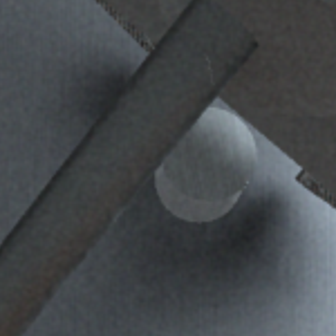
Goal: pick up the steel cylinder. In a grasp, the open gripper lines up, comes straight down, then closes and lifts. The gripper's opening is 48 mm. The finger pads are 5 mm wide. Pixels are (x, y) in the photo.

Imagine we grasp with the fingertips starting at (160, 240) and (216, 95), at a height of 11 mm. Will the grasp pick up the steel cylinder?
Yes
